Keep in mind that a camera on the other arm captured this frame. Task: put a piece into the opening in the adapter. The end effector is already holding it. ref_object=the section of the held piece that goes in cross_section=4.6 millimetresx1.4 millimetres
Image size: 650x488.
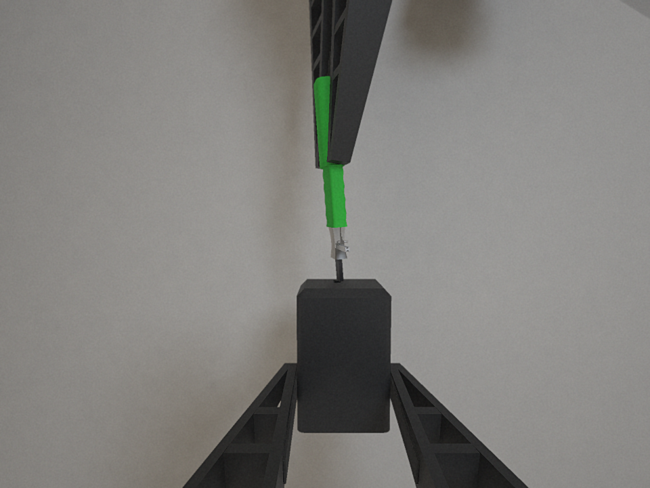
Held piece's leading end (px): [340, 280]
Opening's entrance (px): [336, 281]
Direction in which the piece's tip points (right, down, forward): [0.08, 0.99, 0.10]
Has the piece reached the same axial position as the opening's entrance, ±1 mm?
Yes
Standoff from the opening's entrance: 0 mm
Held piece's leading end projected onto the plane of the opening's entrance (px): [340, 281]
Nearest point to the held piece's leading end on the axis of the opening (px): [336, 280]
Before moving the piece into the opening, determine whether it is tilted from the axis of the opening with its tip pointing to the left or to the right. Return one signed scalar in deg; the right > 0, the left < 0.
4
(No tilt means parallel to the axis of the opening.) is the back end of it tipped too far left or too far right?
left
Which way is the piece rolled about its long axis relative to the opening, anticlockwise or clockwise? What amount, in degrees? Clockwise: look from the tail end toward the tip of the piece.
Unclear from this view: somewhere between 10 deg clockwise and 24 deg anticlockwise. A closer look or another angle would help.
